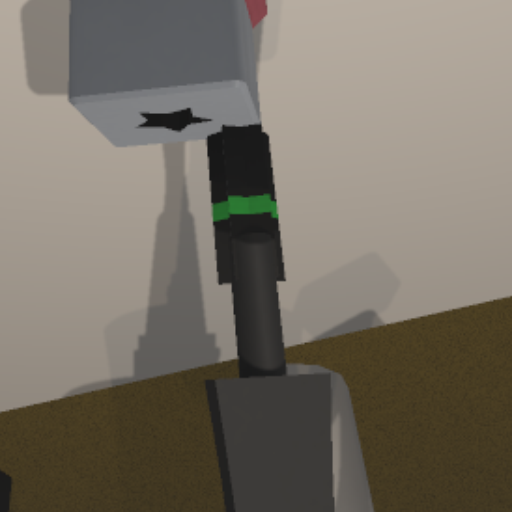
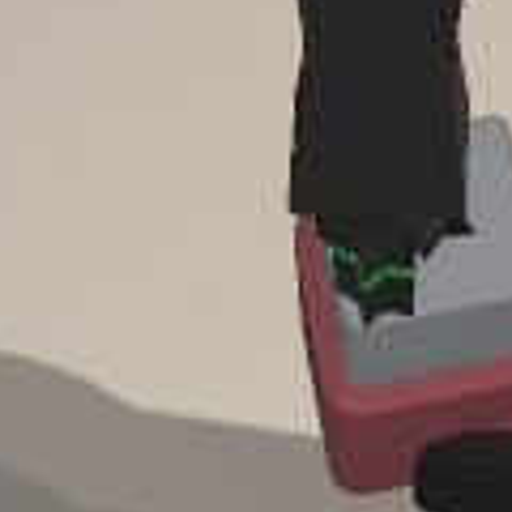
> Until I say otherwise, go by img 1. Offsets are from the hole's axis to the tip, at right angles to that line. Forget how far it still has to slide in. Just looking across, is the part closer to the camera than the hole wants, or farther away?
farther away

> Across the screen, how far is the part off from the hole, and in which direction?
5.3 mm to the right

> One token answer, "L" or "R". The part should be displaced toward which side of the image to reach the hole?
L

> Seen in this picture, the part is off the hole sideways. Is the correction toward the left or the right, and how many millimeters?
Toward the left, 5.3 mm
